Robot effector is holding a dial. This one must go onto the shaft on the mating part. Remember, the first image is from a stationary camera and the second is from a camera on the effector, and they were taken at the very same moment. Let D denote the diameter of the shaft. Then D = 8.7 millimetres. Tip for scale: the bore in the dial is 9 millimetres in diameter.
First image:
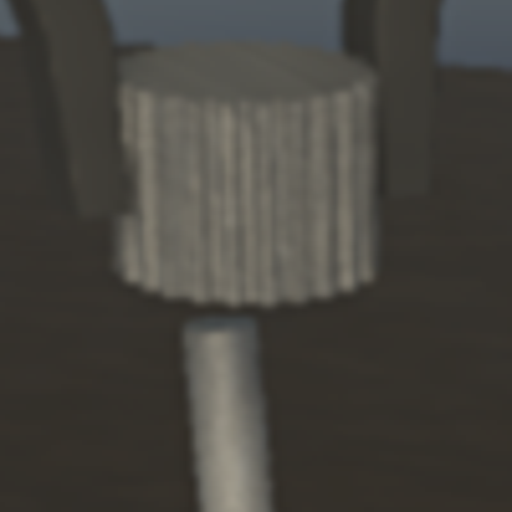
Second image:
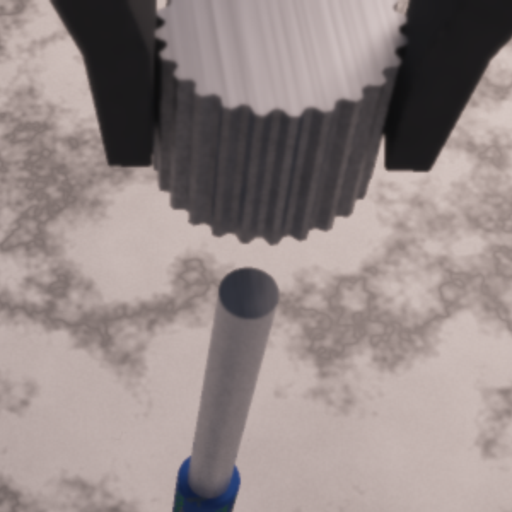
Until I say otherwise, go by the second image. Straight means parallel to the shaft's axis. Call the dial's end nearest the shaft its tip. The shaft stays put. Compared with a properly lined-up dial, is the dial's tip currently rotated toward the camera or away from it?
The tip is rotated 6° toward the camera.

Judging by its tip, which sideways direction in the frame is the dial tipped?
Right

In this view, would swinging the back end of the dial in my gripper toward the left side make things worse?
Yes

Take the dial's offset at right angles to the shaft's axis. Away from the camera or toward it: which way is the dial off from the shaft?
away

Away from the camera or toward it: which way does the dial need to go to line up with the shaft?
toward

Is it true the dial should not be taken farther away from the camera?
Yes
